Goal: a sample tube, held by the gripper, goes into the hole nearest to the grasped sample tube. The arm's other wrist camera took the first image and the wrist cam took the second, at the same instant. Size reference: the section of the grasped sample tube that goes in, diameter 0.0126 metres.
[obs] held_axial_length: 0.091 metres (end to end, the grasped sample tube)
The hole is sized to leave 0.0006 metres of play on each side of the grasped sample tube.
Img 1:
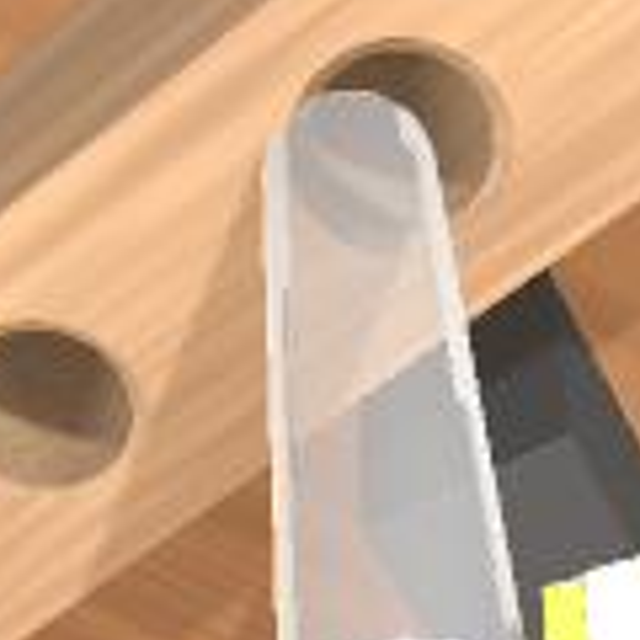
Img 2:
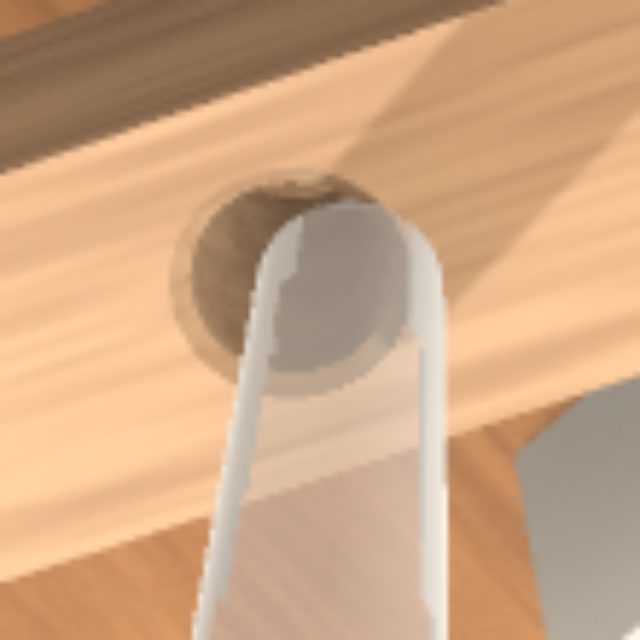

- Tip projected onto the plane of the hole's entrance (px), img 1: [349, 167]
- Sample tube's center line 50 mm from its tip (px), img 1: [385, 505]
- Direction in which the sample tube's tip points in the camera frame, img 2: [0.05, -0.32, 0.95]
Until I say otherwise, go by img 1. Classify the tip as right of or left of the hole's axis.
Left
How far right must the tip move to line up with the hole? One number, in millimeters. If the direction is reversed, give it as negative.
+4
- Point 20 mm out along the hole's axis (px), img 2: [288, 396]
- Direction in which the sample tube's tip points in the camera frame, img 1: [-0.08, -0.59, 0.81]
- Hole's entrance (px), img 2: [291, 284]
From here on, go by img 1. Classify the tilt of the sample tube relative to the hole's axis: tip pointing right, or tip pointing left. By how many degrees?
Left, 2°
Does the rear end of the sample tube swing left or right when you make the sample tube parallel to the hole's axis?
Left
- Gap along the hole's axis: 0 mm
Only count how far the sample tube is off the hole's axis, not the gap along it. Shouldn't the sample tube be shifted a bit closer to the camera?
Yes
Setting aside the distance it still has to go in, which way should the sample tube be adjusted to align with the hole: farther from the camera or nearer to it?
Nearer
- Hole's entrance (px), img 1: [400, 150]
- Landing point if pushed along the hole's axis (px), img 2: [350, 283]
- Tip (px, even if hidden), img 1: [349, 169]
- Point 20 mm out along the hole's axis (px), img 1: [406, 266]
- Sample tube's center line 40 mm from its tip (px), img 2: [329, 540]
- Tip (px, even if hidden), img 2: [350, 285]
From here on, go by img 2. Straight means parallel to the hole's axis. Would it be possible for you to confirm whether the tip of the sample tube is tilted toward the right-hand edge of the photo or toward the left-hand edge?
It is tilted toward the right-hand edge.
